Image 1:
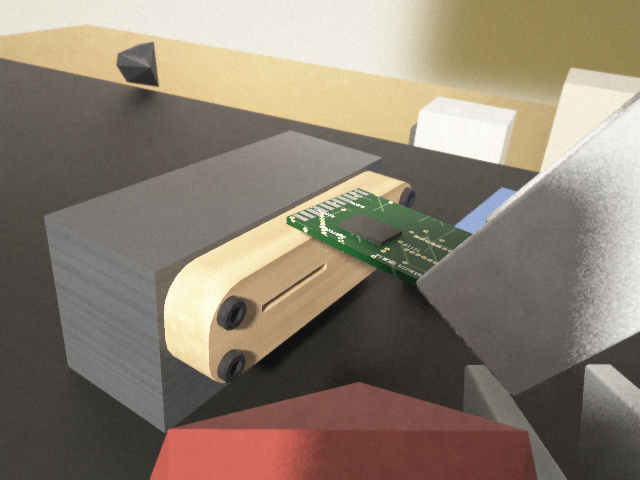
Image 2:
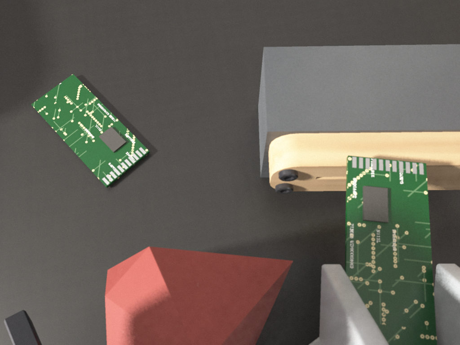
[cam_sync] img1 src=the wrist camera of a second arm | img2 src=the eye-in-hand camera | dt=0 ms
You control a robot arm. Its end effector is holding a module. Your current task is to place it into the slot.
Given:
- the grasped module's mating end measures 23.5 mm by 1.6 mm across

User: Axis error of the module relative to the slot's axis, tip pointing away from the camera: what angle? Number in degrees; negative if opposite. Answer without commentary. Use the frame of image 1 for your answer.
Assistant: 6
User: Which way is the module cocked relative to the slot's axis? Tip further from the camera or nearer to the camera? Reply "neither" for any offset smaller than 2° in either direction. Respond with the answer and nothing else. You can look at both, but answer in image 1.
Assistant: further
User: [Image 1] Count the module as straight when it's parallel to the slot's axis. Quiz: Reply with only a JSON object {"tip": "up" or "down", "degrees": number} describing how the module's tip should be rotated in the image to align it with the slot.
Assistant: {"tip": "down", "degrees": 4}
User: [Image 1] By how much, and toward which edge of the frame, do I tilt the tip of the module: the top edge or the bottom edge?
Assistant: 4° toward the bottom edge
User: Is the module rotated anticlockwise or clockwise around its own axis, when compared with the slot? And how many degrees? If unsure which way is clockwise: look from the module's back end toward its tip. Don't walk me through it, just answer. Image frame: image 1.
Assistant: 0°
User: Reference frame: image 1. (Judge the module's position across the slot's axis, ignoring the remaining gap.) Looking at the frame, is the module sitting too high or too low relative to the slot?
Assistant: Too high
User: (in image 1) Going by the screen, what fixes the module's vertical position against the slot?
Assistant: Bring it lower
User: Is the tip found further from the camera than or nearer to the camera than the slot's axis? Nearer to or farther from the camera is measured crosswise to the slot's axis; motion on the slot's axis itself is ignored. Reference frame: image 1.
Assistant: nearer
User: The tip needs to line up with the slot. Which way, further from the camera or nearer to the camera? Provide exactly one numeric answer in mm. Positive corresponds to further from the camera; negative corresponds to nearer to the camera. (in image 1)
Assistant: 5
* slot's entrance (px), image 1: x=296, y=286
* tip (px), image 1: x=323, y=204
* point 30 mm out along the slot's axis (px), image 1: x=416, y=340
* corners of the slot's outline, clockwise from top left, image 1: x=262, y=305, x=326, y=261, x=326, y=269, x=261, y=314
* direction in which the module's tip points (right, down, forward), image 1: [-0.75, -0.36, 0.56]
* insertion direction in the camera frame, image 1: [-0.82, -0.32, 0.47]
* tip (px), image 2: x=385, y=159
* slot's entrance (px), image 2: x=350, y=177
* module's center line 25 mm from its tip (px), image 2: x=387, y=239
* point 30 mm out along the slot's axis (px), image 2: x=361, y=264
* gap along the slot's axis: 2 mm
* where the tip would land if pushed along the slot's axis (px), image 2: x=385, y=155
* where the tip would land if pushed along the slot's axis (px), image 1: x=318, y=202
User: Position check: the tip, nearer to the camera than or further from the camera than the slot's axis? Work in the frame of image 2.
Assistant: nearer
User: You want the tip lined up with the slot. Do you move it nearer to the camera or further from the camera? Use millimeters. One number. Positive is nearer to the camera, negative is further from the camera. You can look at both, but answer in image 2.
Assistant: -16
